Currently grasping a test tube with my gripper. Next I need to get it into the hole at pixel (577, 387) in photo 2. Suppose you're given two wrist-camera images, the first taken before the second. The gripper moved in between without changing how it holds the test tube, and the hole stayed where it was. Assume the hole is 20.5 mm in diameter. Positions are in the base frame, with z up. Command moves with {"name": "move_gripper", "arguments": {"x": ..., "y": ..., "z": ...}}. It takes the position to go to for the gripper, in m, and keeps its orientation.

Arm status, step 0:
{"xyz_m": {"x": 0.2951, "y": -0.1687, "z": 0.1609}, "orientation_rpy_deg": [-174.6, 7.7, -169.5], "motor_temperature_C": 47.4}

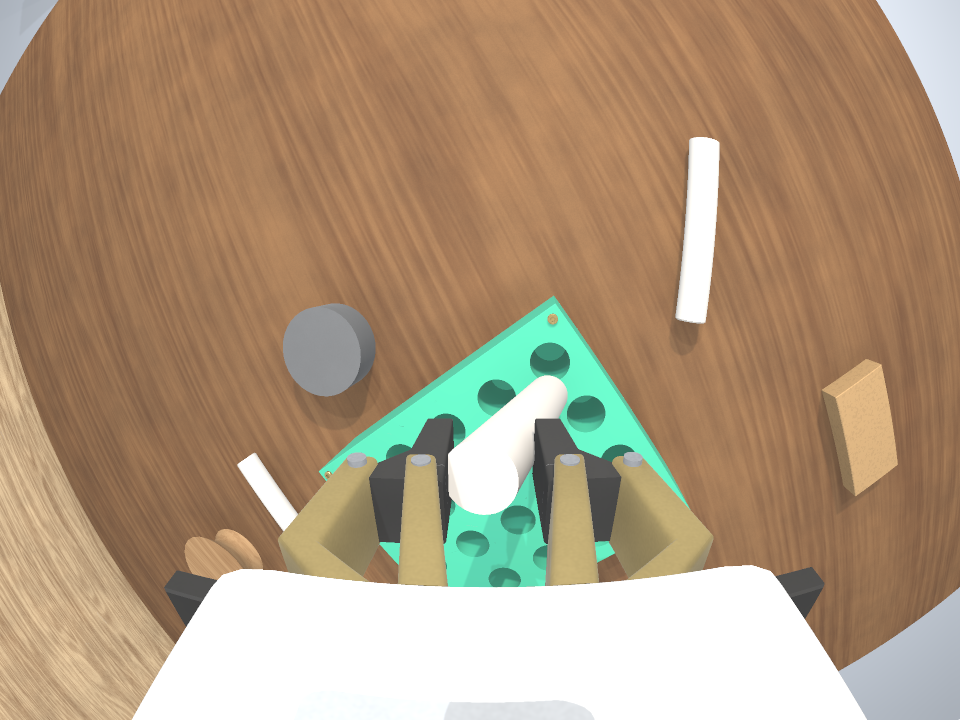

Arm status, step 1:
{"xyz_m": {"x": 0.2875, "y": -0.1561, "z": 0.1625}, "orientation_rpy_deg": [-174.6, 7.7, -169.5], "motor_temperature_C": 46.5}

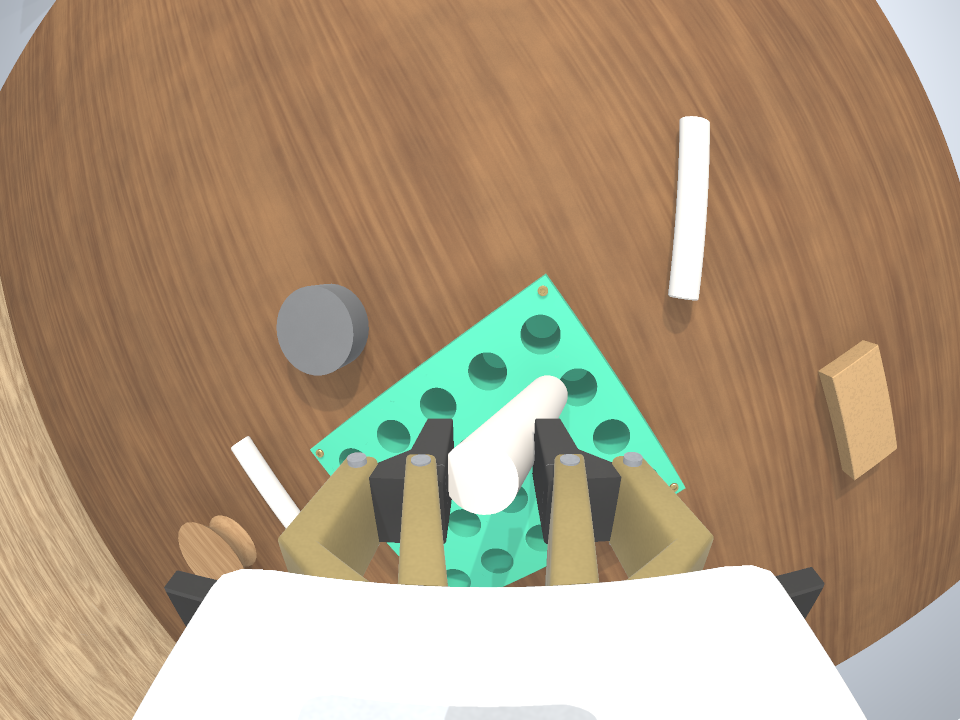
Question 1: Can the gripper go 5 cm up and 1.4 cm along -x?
{"name": "move_gripper", "arguments": {"x": 0.2735, "y": -0.1561, "z": 0.2125}}
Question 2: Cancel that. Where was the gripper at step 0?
{"x": 0.2951, "y": -0.1687, "z": 0.1609}
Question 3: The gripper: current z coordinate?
0.1625
